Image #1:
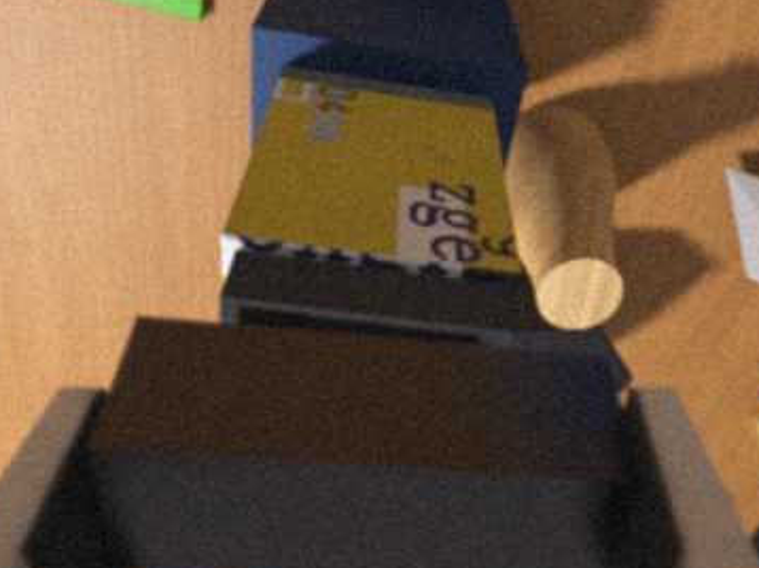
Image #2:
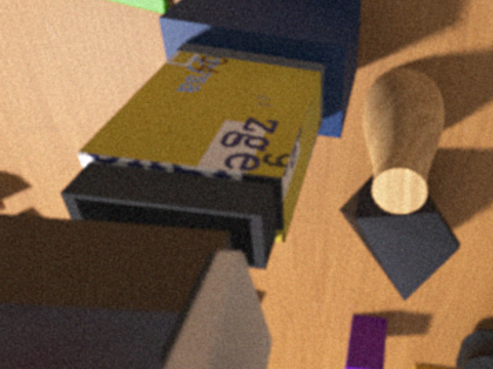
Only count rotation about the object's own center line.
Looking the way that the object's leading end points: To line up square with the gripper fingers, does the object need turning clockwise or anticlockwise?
Anticlockwise
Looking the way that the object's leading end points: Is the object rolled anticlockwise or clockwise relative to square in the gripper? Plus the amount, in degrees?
9° clockwise
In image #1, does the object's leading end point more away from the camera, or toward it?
Away
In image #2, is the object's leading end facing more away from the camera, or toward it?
Away
